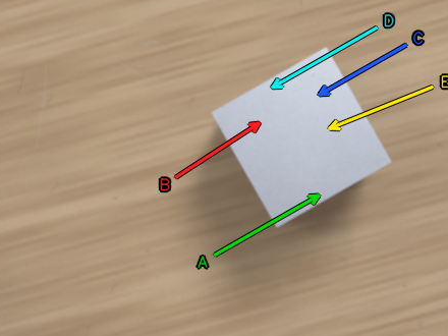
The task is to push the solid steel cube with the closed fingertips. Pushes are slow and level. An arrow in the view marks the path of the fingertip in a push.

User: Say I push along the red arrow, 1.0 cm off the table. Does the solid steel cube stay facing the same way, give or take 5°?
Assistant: No
